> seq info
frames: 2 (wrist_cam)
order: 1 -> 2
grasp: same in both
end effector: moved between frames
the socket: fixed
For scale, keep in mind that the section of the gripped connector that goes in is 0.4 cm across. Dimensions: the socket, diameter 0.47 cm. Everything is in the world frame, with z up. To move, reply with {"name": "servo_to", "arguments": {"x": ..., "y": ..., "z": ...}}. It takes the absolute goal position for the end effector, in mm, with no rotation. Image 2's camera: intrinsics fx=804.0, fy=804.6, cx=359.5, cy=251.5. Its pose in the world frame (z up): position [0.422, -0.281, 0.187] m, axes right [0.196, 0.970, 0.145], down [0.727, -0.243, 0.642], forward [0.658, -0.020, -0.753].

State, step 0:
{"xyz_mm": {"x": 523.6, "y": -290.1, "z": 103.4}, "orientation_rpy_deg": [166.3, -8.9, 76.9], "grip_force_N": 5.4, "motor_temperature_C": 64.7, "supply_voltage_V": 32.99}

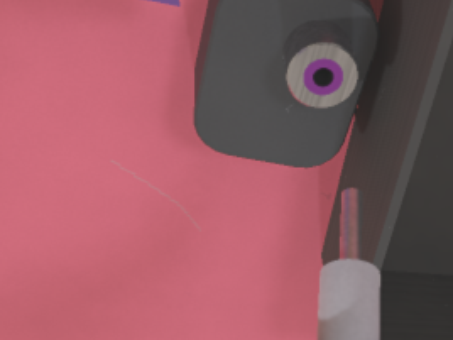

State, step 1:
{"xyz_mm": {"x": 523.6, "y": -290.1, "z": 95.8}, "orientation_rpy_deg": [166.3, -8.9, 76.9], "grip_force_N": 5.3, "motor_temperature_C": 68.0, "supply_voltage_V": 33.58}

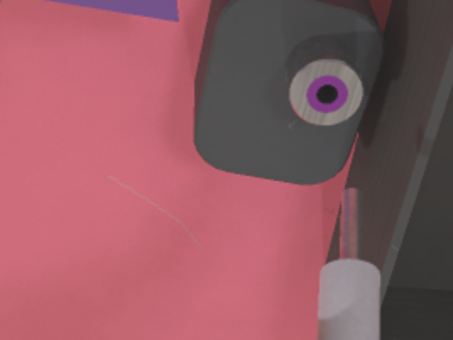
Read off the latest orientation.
[166.3, -8.9, 76.9]

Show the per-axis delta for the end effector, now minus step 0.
{"x": 0.0, "y": 0.0, "z": -7.6}

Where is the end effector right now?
{"x": 523.6, "y": -290.1, "z": 95.8}
